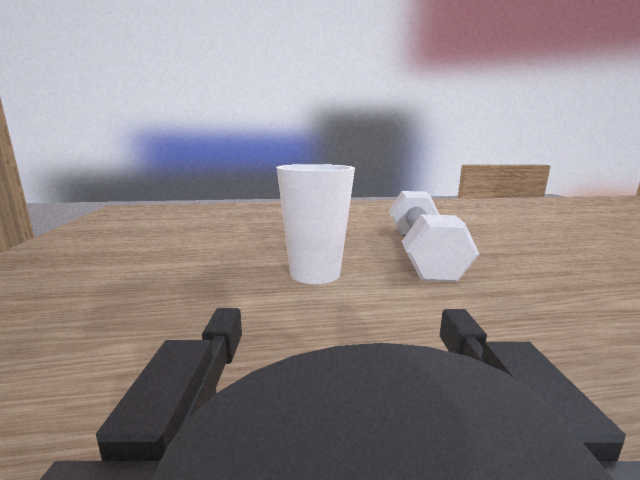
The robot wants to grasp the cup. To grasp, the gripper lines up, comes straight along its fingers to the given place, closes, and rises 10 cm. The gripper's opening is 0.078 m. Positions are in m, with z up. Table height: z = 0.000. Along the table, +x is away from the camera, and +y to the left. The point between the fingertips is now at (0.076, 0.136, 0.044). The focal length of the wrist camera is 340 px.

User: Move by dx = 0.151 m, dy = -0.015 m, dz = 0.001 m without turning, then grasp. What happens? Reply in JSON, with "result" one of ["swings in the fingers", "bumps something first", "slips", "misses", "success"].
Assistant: {"result": "bumps something first"}

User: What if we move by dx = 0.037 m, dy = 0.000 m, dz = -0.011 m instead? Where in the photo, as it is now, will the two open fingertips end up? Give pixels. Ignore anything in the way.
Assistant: (259, 302) and (412, 303)

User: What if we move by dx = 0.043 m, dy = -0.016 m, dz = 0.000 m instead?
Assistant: (290, 278) and (442, 279)
